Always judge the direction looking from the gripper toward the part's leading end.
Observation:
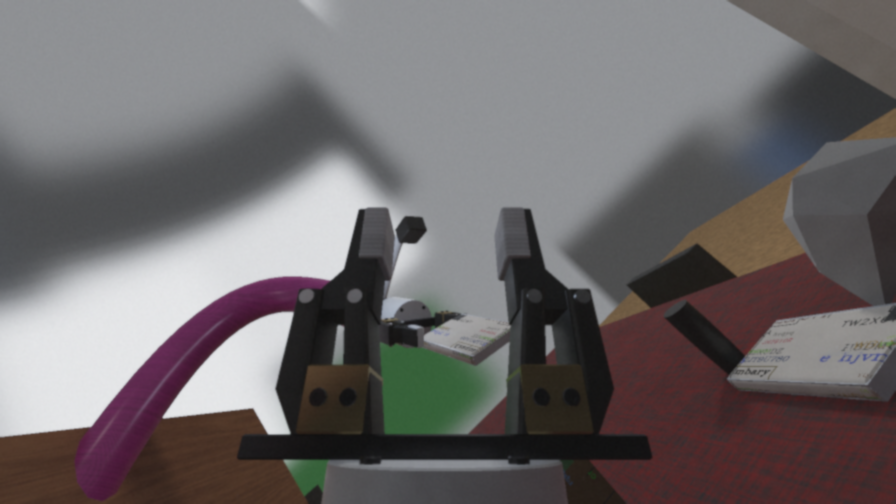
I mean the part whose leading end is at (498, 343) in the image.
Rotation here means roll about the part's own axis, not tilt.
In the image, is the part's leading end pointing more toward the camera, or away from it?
toward

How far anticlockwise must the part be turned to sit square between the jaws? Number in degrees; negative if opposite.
+19
